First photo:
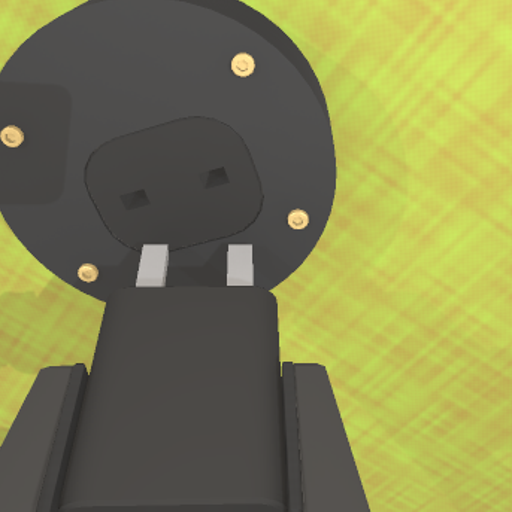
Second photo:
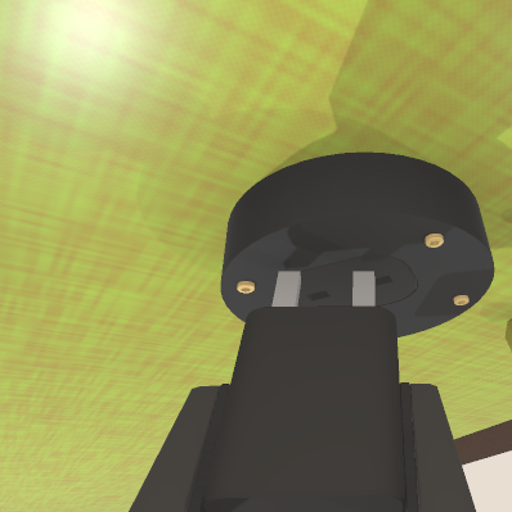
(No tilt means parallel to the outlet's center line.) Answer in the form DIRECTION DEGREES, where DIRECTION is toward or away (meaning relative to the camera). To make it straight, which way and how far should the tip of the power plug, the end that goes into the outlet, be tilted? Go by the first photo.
away 12
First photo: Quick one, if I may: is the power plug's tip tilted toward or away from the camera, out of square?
Toward
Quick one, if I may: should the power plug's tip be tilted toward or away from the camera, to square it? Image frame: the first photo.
Away
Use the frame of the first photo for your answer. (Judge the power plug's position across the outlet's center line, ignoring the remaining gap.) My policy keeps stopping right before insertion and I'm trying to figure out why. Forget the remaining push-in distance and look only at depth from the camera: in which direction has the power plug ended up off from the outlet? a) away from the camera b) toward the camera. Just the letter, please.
a
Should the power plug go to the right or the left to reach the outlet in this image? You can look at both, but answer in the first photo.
The left
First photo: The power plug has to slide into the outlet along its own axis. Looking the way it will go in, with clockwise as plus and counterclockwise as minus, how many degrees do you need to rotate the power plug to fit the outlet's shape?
-20°
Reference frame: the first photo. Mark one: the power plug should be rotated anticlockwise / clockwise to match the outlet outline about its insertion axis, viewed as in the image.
anticlockwise
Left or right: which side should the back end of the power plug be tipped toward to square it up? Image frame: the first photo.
Left
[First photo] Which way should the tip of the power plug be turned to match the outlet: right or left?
Right
